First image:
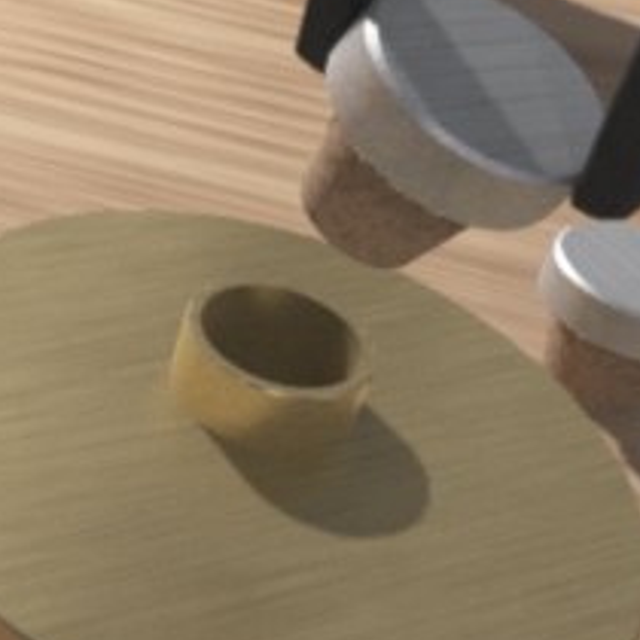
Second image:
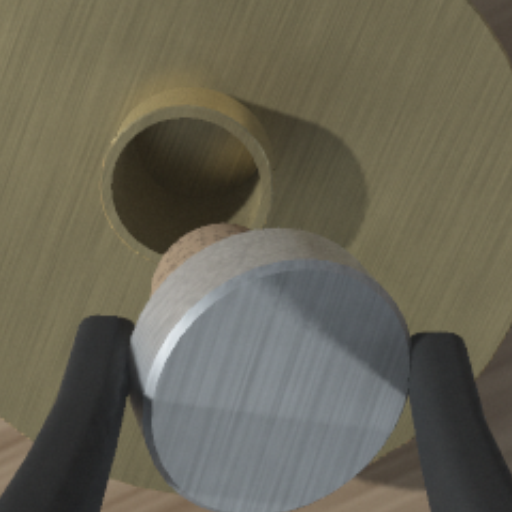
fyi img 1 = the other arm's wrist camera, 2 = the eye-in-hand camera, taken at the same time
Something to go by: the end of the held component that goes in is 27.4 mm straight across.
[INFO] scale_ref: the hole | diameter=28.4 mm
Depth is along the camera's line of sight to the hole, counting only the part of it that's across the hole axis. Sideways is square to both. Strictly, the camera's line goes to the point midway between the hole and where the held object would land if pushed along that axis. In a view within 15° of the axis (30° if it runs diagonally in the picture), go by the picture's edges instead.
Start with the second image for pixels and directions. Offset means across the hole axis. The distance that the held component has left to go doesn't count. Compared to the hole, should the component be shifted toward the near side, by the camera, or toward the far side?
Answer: Toward the near side, 3 mm.

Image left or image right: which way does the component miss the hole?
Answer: Image right

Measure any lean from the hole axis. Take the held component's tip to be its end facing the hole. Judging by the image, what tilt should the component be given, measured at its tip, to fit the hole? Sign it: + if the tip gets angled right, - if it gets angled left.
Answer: 20°

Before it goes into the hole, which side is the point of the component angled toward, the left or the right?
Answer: It's angled toward the left.

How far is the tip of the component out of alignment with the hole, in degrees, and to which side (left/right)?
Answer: 20 degrees, left
